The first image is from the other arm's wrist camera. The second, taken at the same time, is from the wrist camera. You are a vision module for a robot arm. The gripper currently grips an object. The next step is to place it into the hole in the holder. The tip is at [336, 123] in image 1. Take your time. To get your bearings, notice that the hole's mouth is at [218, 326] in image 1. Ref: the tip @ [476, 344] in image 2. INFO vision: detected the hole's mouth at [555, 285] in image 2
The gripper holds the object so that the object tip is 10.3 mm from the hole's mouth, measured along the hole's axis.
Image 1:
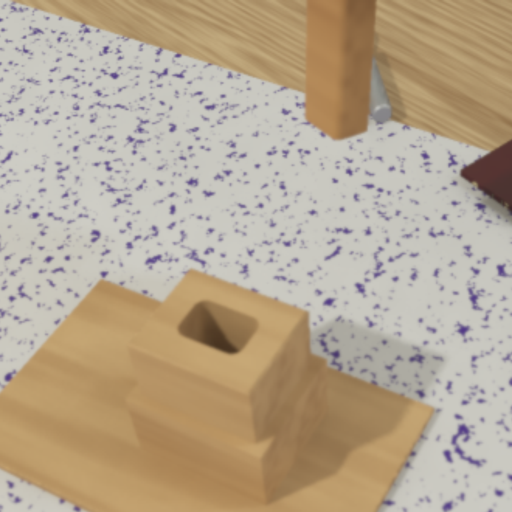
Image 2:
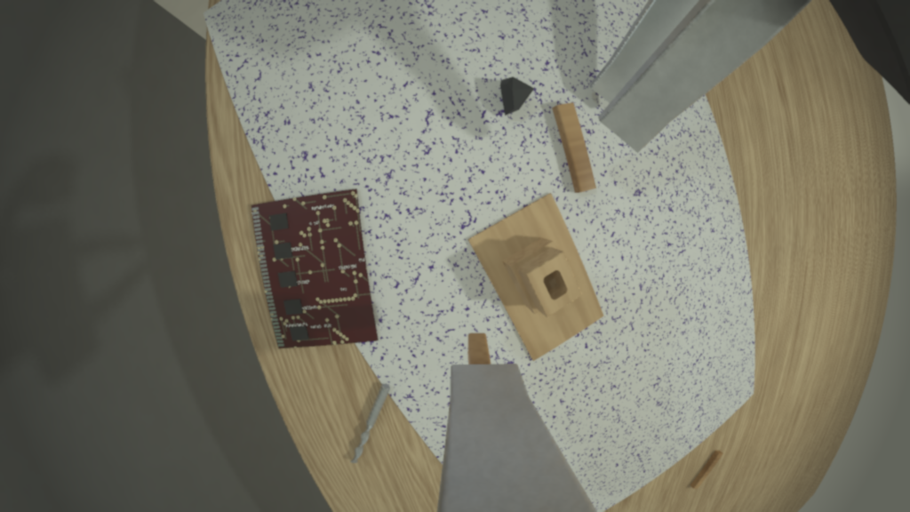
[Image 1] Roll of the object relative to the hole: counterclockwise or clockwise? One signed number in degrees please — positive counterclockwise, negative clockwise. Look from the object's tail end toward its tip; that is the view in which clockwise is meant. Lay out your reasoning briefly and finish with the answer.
Across its tip, its midline runs from [318, 129] to [352, 118]
Matched to the hole, that would run from [326, 132] to [345, 115]
So it's rolled about 28° clockwise
=> -28

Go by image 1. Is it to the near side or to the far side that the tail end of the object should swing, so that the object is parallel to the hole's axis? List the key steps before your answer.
If it were straight, the object would be seen about 54° from end-on
It's seen about 64° from end-on
Its tail end leans 64 - 54 = 10° to the far side, so its tip points to the near side
=> Near side

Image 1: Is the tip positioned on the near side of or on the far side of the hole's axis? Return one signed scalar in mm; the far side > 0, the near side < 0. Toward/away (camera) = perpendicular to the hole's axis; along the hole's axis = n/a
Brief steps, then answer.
Image 1: tip at [336, 123], hole at [218, 326]
Image 2: tip at [476, 344], hole at [555, 285]
Let g be the gap along the axis, d the offset away from image 1's camera, and s the offset to the right in image 1
s ≈ 21.5 mm
In image 1 it looks 30.5 mm out along the axis: 0.68 g + 0.73 d - 0.08 s = 30.5
In image 2 it looks 35.1 mm across the axis (down is positive): 1.0 d + 0.02 s = 35.1
Solving: g = 10.2 mm, d = 34.7 mm
=> +34.7

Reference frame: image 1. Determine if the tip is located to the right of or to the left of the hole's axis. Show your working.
Tip at [336, 123], hole at [218, 326]
Gap along the axis ≈ 10.3 mm
Pushed straight in, it lands at [336, 173]
Its miss has a component of 127.7 px right
Scale that way ≈ 5.93 px/mm
Offset = 127.7 / 5.93 = 21.5 mm
=> Right

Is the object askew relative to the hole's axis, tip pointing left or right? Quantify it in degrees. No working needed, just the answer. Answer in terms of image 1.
Left, 3°

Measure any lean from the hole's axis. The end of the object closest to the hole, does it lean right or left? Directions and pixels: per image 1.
It leans left.
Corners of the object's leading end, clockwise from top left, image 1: [301, 117], [335, 106], [370, 130], [336, 141]
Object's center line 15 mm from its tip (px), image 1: [339, 32]
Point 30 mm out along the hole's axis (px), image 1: [193, 170]
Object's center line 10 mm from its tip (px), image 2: [478, 358]
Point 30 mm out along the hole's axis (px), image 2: [589, 305]
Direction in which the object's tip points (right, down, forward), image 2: [0.00, -0.27, 0.96]
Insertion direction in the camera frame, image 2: [-0.13, -0.16, 0.98]
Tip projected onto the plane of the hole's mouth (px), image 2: [472, 334]

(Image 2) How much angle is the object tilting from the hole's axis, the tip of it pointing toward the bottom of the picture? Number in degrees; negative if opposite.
-6

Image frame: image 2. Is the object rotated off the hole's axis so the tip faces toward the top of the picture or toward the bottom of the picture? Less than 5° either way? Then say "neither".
Up

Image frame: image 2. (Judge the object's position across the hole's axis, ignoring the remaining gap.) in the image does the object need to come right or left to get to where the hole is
right

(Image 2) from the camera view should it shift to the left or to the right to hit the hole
to the right
